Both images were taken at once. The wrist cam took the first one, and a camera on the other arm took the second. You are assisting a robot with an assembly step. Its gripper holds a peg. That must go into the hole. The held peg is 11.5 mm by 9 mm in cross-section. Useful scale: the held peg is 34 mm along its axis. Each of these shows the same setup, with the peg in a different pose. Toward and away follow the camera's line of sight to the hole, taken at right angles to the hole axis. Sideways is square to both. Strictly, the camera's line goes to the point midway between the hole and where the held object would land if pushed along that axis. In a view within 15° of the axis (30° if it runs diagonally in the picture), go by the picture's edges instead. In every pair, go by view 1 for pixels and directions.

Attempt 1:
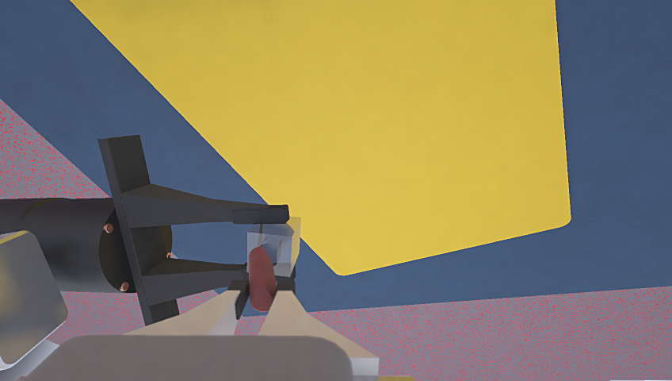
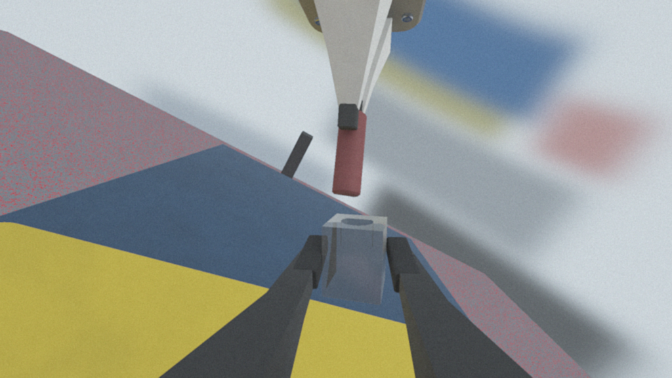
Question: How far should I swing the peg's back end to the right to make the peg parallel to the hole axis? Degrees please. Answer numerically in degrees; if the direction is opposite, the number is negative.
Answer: -17
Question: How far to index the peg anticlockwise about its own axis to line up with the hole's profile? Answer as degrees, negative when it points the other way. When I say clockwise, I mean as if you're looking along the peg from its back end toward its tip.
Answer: -32
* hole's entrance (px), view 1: (269, 254)
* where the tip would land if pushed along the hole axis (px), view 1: (267, 246)
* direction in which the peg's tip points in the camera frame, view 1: [-0.28, -0.30, 0.91]

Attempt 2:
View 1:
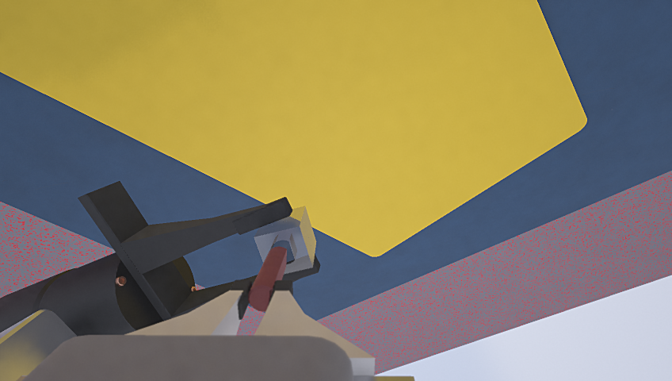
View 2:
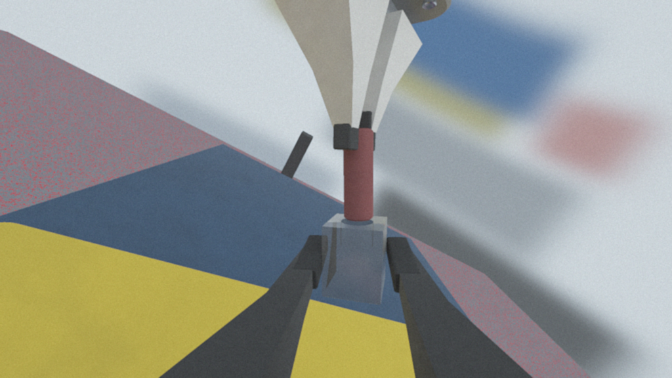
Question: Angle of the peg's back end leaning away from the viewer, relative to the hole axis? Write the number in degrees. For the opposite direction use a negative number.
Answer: -1
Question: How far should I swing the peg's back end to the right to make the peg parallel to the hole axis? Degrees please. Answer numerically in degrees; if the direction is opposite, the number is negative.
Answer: 1
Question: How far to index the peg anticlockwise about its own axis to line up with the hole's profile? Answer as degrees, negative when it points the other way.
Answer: 20
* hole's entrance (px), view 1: (283, 252)
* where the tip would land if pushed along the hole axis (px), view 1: (280, 255)
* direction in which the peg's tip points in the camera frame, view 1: [0.01, -0.28, 0.96]

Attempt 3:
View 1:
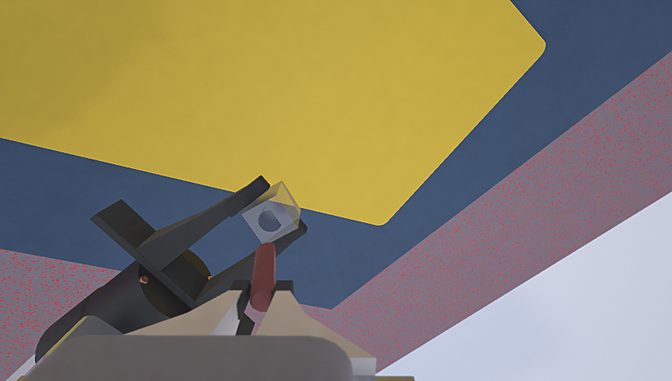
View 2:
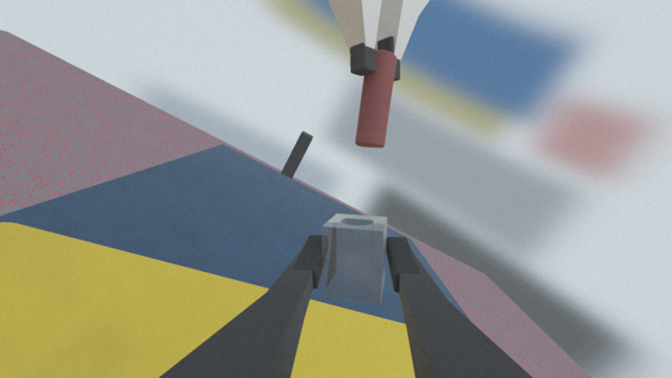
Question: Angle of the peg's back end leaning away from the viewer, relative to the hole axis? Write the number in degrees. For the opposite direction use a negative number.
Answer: 1
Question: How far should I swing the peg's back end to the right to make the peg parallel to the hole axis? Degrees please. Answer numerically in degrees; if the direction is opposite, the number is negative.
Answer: -7
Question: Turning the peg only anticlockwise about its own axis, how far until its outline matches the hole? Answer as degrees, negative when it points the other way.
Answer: 29
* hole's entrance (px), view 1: (270, 221)
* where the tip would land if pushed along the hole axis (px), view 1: (276, 225)
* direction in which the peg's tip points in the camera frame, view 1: [-0.17, -0.37, 0.91]

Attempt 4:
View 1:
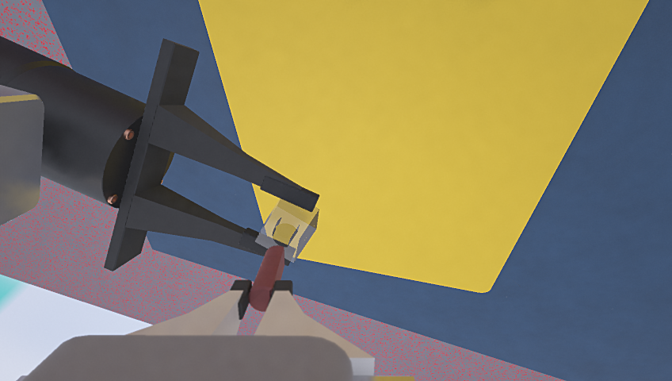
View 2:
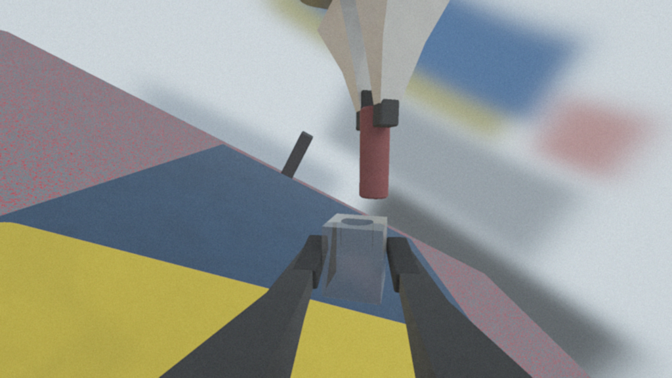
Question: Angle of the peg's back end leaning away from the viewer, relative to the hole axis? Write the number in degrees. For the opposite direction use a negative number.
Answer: 0
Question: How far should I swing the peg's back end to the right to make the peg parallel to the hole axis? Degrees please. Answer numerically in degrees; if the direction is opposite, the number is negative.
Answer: -1
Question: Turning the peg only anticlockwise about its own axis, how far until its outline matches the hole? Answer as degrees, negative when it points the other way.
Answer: -31
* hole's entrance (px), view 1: (285, 235)
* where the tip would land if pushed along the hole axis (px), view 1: (281, 245)
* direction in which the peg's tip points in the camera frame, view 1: [-0.02, -0.31, 0.95]
